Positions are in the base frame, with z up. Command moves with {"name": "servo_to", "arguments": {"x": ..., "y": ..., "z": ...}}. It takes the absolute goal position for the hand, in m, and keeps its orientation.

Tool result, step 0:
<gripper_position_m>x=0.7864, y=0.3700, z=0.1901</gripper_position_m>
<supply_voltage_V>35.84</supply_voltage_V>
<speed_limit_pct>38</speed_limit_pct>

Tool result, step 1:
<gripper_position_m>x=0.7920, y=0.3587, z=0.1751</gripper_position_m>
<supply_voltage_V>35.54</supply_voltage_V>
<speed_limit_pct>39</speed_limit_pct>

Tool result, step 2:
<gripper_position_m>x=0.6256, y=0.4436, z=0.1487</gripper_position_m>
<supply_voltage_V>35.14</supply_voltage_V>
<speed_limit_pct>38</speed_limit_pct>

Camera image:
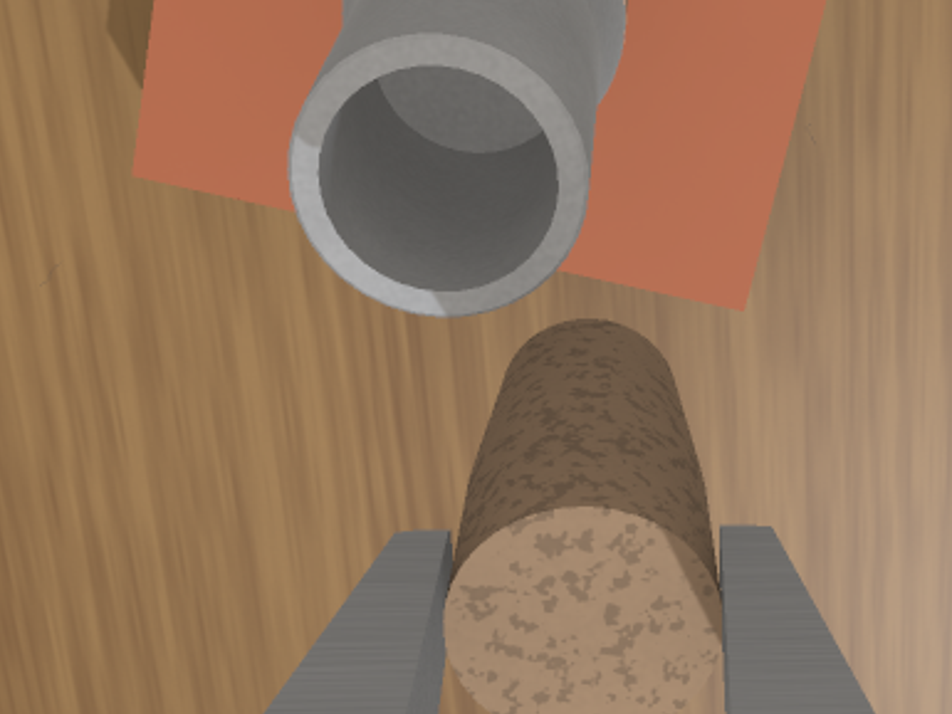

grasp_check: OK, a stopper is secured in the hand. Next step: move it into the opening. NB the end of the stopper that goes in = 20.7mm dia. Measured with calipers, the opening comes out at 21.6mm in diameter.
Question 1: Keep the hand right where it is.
{"name": "servo_to", "arguments": {"x": 0.6256, "y": 0.4436, "z": 0.1487}}
